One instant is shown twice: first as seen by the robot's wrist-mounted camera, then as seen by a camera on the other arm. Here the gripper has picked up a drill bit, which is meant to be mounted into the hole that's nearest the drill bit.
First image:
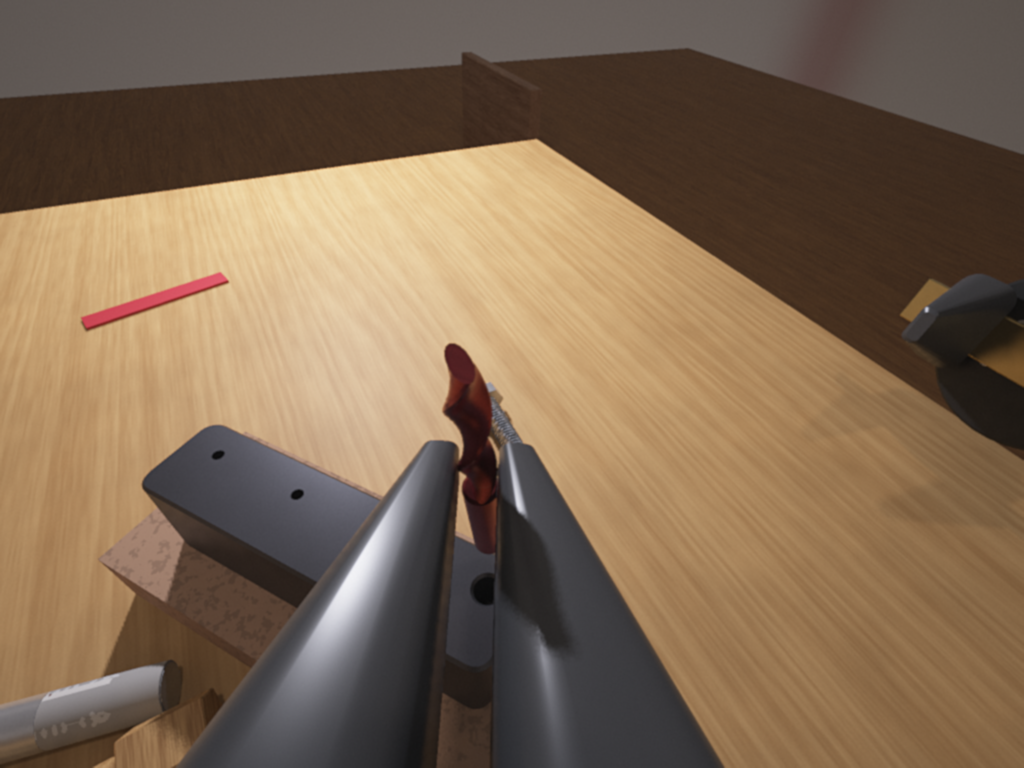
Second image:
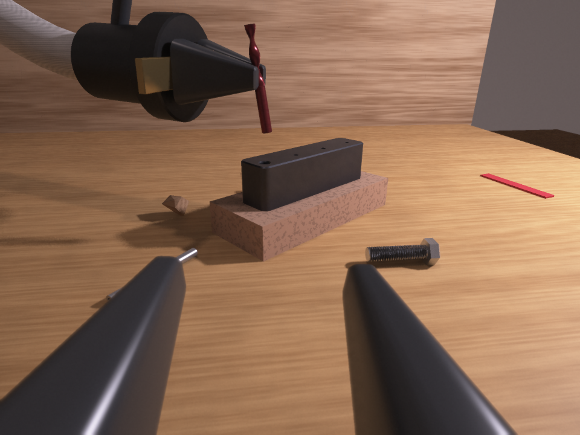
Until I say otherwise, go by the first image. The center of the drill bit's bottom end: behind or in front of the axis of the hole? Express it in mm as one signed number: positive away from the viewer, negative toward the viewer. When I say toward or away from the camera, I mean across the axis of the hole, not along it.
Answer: +2.9
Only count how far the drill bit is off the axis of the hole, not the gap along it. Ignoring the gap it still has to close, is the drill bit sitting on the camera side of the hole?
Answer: No
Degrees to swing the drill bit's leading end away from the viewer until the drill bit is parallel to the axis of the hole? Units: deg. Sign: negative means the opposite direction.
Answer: -10.6
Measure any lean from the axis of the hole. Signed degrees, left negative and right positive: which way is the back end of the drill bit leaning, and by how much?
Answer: -3.7°
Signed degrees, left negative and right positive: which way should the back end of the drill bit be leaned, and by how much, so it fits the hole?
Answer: +3.7°
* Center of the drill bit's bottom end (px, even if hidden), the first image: (489, 539)
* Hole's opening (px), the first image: (487, 589)
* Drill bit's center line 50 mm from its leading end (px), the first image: (475, 457)
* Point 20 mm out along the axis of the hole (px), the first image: (488, 558)
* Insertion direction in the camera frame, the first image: [-0.05, 0.72, 0.69]
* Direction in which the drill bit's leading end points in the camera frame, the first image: [0.02, 0.58, 0.82]
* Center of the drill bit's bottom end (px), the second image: (267, 132)
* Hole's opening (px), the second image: (264, 162)
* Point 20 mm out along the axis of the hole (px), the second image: (264, 138)
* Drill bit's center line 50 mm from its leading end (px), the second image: (256, 67)
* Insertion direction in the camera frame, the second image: [-0.01, 0.91, 0.40]
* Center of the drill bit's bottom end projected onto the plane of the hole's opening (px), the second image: (267, 162)
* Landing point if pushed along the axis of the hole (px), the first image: (488, 580)
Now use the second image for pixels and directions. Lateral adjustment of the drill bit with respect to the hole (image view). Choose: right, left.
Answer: Left
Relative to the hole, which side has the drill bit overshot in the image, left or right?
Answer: Right
